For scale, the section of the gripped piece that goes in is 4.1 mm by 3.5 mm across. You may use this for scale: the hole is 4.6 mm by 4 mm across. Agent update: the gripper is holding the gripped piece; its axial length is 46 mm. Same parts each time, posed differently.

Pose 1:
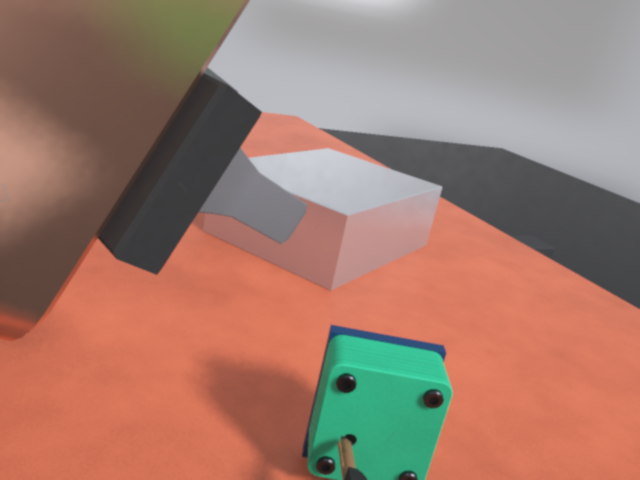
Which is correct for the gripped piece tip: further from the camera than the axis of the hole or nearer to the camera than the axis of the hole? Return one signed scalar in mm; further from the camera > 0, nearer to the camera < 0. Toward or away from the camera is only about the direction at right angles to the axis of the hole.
-1.6
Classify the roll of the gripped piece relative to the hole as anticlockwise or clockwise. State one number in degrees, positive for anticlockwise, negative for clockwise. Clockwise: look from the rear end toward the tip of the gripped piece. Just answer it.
-11
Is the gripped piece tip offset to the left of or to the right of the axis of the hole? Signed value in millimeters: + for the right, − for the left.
-1.4
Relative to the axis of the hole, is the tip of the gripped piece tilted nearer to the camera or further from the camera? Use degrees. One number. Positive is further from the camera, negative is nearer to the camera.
-2
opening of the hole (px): (349, 439)
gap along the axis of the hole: 2.2 mm

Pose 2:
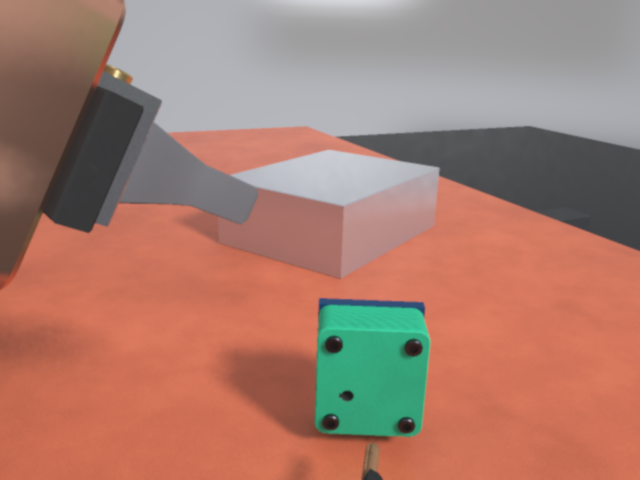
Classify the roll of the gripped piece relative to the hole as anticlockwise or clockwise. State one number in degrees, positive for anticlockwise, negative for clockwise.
-25
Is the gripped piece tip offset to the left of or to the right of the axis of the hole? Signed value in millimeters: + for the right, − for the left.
7.7
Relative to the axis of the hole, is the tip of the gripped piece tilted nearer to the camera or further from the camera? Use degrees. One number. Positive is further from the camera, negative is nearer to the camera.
1
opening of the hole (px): (347, 395)
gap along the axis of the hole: 25.1 mm

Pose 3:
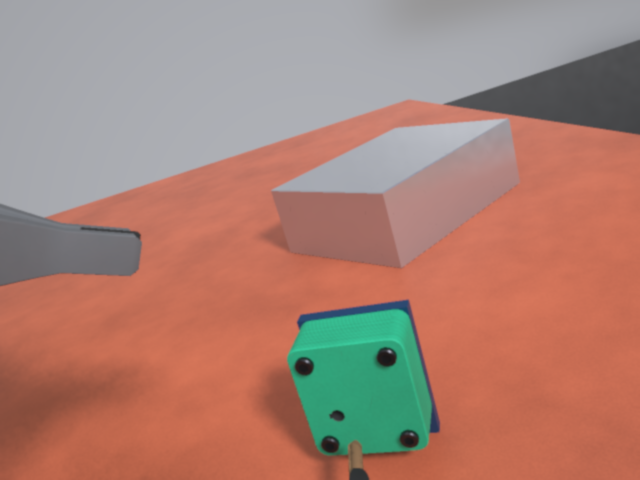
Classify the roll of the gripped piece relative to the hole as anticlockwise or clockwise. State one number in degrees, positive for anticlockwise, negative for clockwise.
-17
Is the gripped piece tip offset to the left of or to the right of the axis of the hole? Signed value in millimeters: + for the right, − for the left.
7.2
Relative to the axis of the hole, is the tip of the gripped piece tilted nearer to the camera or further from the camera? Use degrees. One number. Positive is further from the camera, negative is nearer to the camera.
6
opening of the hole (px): (337, 415)
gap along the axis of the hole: 9.5 mm
